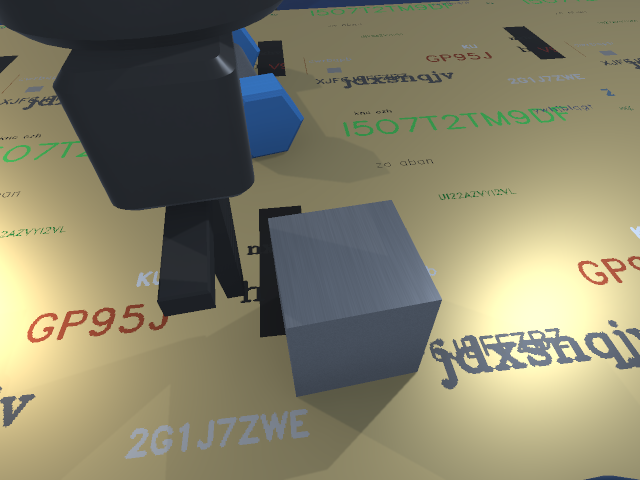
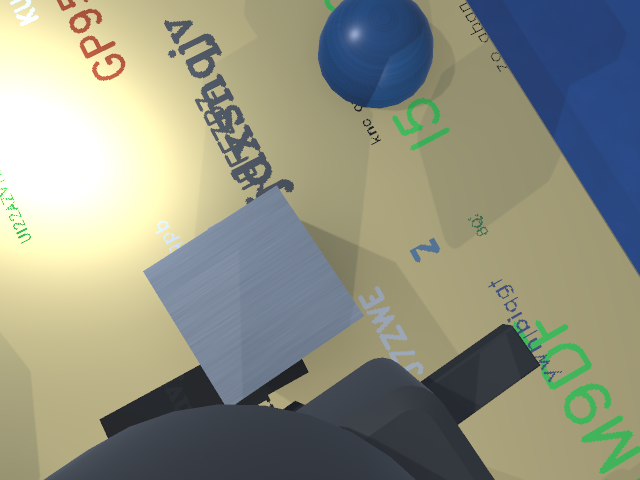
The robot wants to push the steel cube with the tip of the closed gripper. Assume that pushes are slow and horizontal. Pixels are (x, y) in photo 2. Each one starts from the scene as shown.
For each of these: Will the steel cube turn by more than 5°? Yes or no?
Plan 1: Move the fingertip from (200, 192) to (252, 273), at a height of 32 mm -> No
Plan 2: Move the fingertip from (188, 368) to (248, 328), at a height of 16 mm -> Yes
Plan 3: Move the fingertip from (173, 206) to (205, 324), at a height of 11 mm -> Yes
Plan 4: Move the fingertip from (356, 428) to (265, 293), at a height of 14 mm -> No
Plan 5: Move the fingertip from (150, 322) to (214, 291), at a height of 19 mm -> Yes
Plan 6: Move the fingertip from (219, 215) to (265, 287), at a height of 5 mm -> No
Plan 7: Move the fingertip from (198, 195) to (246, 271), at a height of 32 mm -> No
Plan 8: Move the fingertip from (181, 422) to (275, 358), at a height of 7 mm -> Yes
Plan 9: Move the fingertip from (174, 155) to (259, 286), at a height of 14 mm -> No
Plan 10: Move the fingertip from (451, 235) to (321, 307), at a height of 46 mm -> Yes
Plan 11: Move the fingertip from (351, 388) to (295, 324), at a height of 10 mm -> No
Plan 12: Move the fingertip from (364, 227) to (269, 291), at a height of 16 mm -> No
